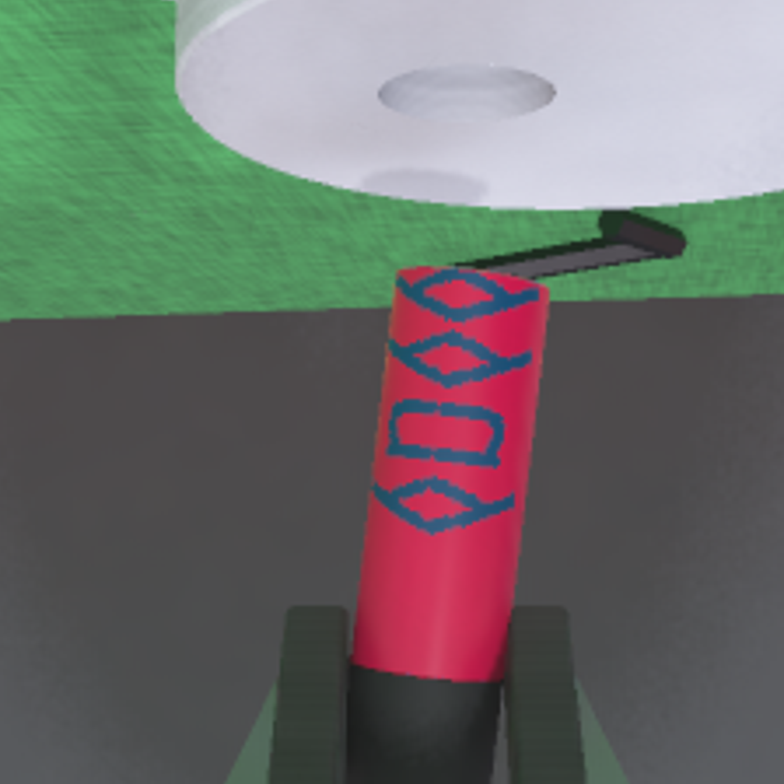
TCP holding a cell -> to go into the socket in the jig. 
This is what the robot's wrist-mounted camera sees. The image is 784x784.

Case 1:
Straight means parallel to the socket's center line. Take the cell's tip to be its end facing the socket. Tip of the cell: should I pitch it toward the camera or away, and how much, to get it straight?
Away, 5°
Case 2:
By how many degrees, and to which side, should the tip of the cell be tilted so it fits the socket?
7° to the left
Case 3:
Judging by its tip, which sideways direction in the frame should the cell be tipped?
Left
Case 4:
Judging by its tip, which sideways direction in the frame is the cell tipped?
Right
